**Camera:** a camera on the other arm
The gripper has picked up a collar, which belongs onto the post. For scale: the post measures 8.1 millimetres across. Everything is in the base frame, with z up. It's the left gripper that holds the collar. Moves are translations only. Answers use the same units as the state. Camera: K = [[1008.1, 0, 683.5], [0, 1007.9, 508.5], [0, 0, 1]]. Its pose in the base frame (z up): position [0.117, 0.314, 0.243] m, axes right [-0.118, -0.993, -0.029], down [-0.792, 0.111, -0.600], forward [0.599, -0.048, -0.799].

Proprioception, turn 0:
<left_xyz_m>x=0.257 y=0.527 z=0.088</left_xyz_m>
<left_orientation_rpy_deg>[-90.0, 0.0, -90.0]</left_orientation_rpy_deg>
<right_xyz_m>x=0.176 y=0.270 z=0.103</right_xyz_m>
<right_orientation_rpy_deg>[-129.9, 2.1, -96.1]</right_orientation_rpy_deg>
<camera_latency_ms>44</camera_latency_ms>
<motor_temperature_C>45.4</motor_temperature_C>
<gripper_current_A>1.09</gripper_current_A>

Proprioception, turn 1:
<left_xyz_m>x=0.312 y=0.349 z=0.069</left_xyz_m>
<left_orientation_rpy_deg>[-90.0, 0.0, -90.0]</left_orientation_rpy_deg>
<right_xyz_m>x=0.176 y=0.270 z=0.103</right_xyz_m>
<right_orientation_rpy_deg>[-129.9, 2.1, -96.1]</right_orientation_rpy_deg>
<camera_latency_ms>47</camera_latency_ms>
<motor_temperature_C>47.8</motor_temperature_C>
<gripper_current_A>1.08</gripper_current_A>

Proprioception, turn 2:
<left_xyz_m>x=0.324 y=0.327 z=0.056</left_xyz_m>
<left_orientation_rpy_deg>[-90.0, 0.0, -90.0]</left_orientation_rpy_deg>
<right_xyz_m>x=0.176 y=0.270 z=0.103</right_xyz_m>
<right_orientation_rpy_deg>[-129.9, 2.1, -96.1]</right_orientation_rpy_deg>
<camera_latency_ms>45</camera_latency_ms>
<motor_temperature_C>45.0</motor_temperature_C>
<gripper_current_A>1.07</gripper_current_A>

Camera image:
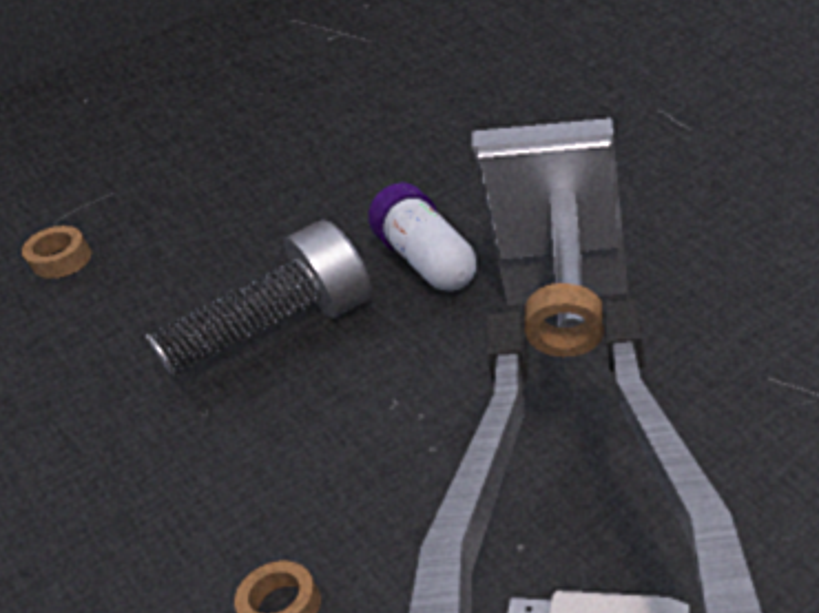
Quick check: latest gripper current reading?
1.07 A
